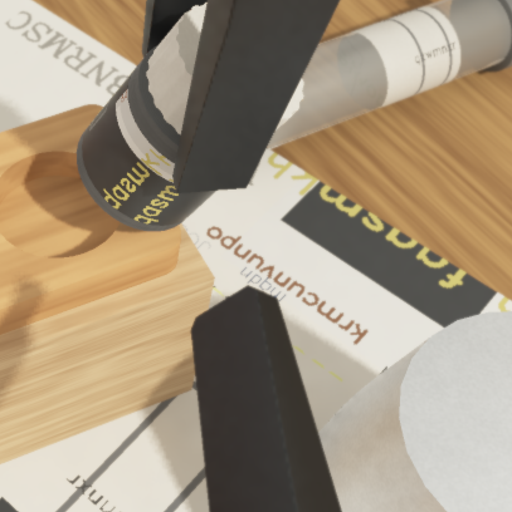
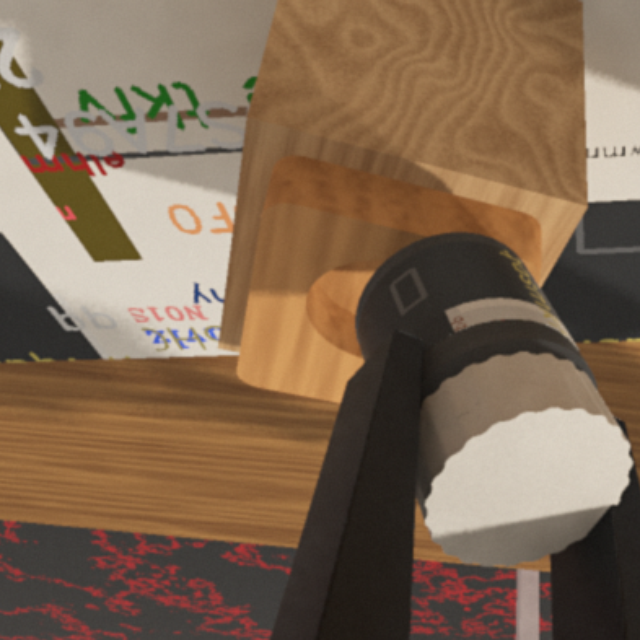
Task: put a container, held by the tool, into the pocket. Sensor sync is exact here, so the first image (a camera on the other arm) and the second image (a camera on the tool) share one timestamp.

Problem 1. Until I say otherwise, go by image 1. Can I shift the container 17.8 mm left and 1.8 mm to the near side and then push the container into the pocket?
Not yet. Tilt the container's tail end 25 degrees left and 3 degrees to the far side, pivoting on its leading end. Then make that move, and push it straight in.
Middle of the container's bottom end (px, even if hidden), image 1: (132, 176)
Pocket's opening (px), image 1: (56, 202)
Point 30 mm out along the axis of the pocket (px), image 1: (55, 119)
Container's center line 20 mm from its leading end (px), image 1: (176, 130)
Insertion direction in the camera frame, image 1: [0.05, 0.59, 0.80]
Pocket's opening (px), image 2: (391, 316)
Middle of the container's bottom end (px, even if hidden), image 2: (443, 307)
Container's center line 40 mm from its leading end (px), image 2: (518, 465)
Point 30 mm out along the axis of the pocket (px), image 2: (375, 455)
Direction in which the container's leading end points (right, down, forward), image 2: [-0.30, -0.62, 0.73]
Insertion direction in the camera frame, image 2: [0.04, -0.84, 0.54]
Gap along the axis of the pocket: 8.5 mm
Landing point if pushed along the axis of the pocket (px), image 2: (446, 268)
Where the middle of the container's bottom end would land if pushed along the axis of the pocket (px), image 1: (131, 198)
